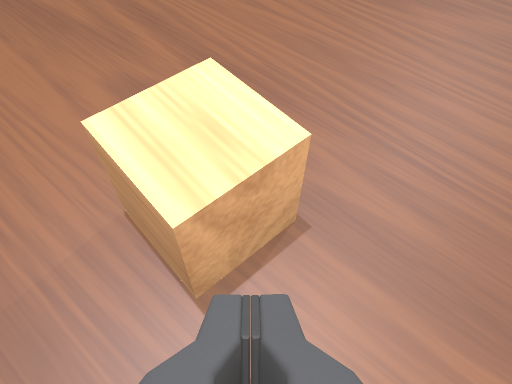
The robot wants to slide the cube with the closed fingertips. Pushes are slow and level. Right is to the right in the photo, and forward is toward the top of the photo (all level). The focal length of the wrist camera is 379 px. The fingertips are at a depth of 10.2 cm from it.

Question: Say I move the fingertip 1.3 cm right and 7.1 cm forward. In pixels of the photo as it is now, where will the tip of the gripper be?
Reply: (285, 136)

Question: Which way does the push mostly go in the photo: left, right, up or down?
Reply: up

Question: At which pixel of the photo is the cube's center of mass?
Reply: (203, 178)

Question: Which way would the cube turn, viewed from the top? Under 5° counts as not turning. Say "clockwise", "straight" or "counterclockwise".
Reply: counterclockwise

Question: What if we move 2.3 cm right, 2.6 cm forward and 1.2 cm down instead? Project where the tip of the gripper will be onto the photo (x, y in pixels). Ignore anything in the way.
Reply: (321, 259)

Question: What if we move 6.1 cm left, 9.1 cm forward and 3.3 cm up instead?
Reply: (70, 22)
